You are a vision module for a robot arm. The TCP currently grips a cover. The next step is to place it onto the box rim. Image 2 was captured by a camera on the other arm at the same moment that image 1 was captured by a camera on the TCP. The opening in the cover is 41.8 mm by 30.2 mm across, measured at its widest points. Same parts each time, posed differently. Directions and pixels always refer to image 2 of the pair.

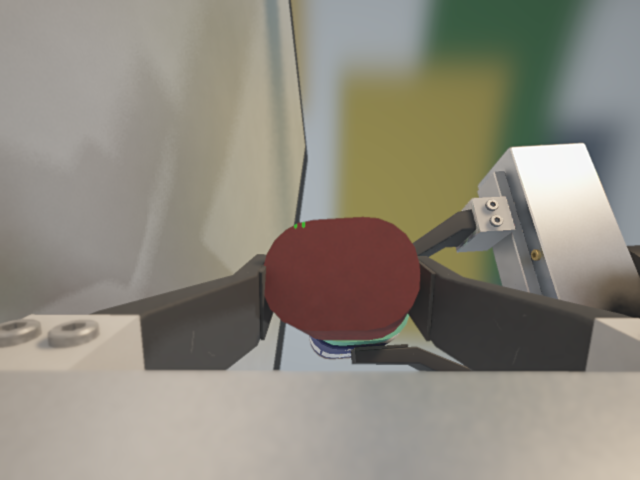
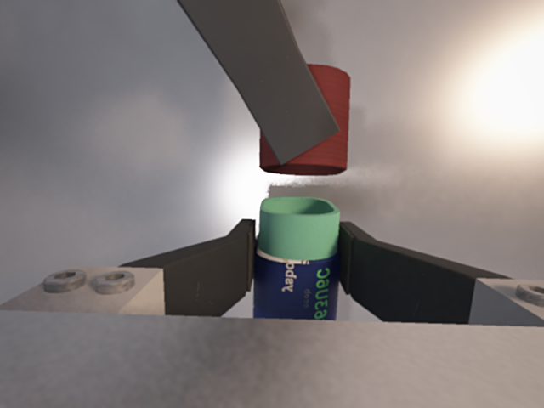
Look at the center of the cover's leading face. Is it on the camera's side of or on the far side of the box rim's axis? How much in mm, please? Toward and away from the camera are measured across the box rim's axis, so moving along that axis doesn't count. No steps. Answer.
6 mm to the far side
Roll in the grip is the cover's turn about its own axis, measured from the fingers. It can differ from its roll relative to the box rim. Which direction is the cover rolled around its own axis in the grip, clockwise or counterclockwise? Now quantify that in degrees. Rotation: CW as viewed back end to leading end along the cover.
0 deg
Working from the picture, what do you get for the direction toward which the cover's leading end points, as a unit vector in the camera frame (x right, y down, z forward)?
[-0.03, 1.00, 0.03]

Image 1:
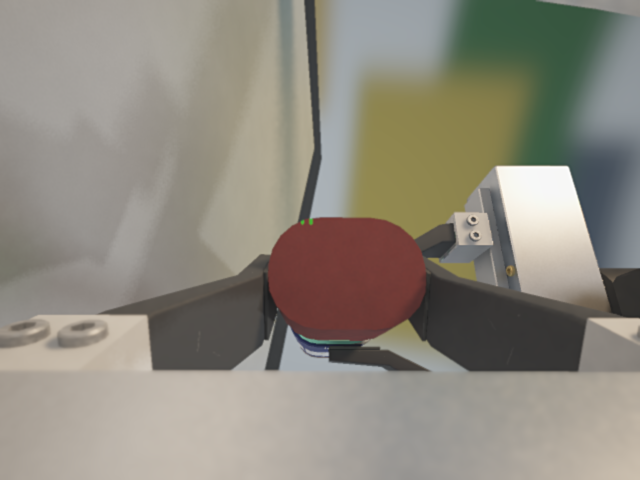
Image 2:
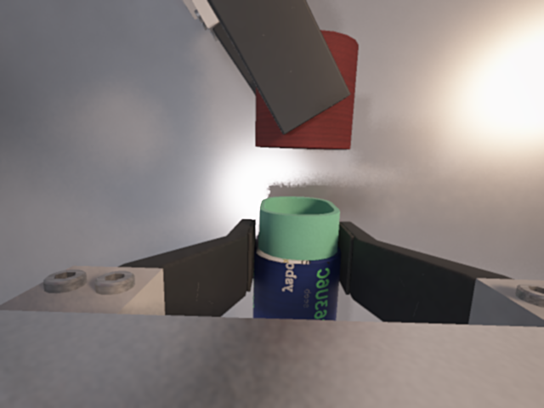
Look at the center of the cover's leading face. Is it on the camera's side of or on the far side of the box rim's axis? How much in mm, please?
0 mm
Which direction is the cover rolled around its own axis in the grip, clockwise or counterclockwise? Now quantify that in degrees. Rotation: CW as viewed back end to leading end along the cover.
0 deg
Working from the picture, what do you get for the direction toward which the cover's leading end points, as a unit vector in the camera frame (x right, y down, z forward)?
[-0.03, 0.98, 0.19]

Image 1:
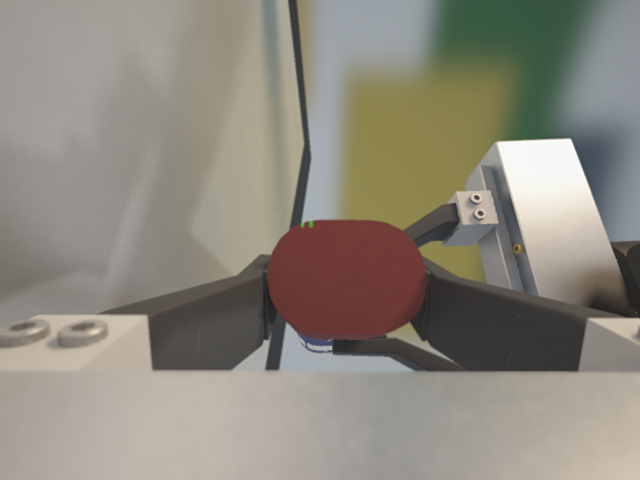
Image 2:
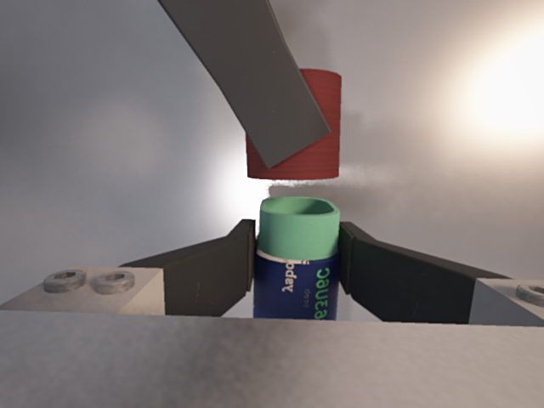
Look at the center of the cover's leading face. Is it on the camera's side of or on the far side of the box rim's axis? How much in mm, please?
0 mm
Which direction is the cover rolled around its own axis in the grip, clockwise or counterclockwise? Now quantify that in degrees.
0 deg
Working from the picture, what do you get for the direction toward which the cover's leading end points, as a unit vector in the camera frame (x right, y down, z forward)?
[0.02, 0.98, 0.19]

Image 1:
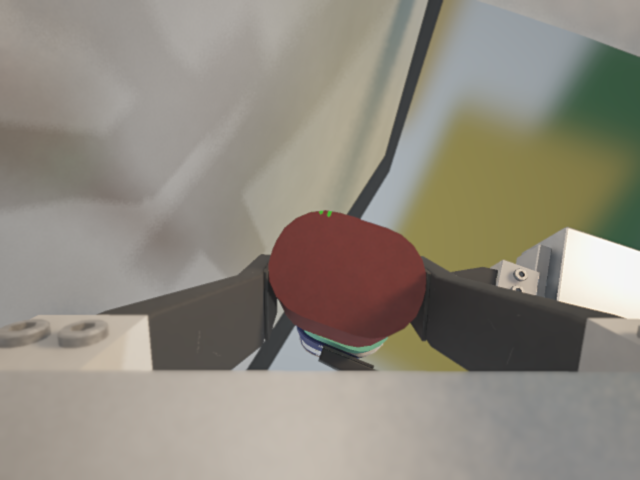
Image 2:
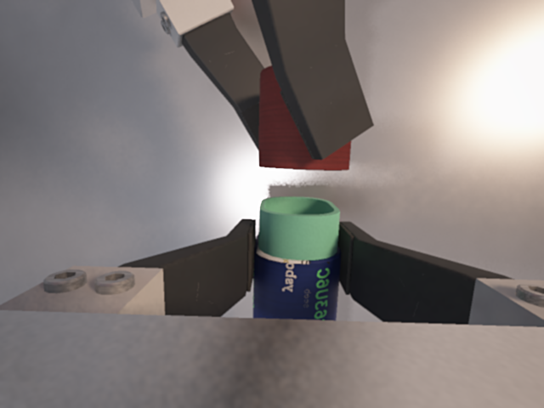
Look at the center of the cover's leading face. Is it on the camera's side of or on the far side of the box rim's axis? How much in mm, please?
4 mm to the far side
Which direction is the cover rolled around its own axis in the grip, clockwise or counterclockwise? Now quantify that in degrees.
19 deg clockwise
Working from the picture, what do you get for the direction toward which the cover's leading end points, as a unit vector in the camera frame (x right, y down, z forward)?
[-0.03, 0.98, 0.18]

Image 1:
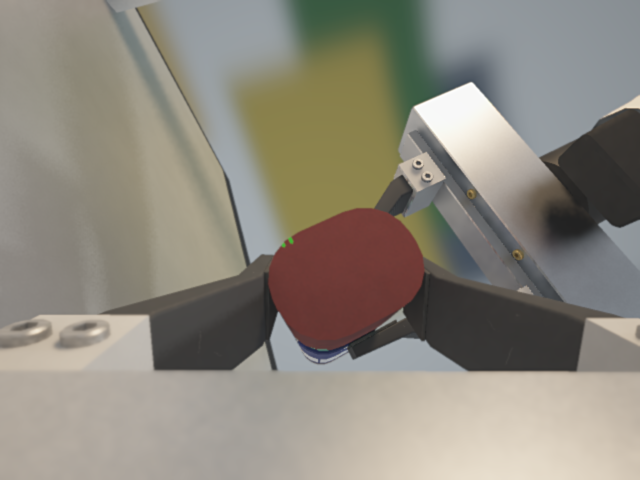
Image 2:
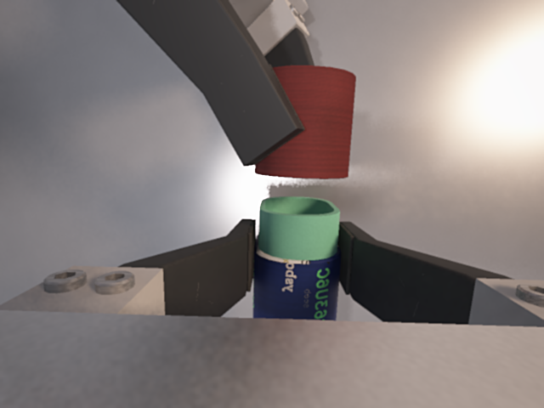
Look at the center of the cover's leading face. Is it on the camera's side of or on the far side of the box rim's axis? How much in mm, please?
0 mm
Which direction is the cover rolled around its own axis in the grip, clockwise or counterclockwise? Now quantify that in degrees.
27 deg counterclockwise
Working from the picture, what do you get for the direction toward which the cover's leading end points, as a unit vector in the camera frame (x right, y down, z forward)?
[-0.03, 0.98, 0.19]
